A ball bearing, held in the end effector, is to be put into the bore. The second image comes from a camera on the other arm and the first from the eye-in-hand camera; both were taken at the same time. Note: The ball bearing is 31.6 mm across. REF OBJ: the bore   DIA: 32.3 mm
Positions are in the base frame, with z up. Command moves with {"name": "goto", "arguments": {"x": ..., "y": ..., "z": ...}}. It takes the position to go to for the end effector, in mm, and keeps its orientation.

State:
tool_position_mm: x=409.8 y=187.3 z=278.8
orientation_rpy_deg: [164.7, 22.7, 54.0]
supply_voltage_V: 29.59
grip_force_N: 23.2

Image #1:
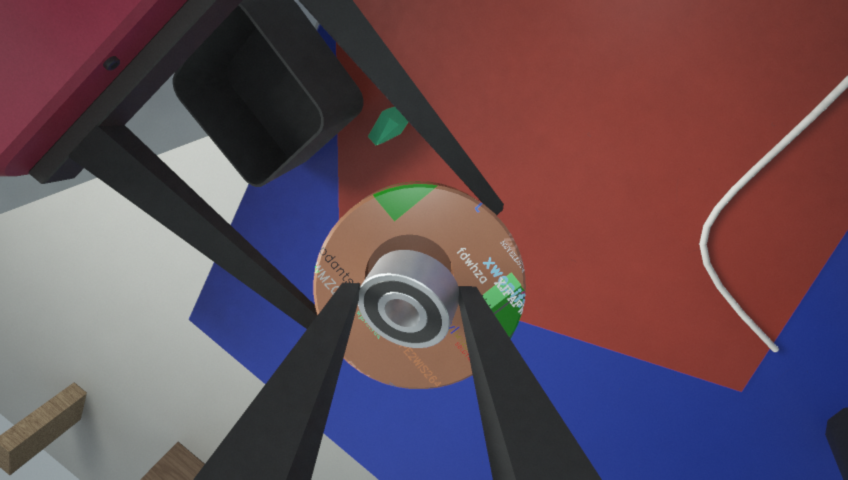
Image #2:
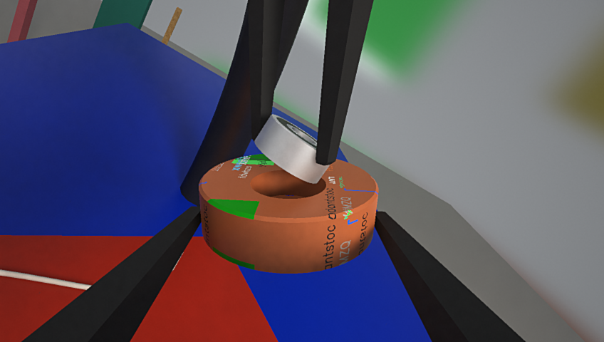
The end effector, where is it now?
x=409.8 y=187.3 z=278.8
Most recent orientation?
[164.7, 22.7, 54.0]
